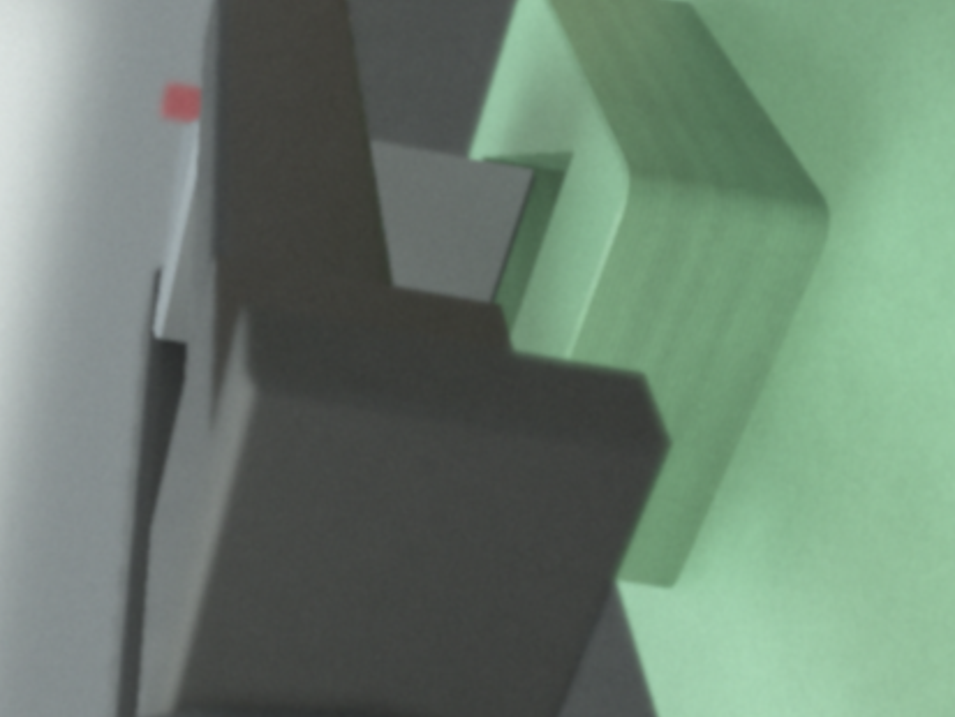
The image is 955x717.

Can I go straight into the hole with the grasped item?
Not yet. Move the grasped item 1.9 mm further from the camera. Then guide it straight in.
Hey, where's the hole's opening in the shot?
(509, 244)
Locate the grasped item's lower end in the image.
(490, 246)
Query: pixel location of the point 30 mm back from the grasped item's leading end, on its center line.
(232, 201)
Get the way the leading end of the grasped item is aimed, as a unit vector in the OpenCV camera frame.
[0.98, 0.18, 0.09]
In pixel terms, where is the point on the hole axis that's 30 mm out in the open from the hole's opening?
(254, 199)
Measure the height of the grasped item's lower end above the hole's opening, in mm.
2.7 mm
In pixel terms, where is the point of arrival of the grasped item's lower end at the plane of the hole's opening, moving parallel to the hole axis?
(512, 250)
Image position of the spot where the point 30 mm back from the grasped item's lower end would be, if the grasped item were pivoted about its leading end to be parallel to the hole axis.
(232, 200)
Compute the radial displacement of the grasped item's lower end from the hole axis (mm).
2.0 mm
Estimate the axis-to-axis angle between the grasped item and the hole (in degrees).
0 deg
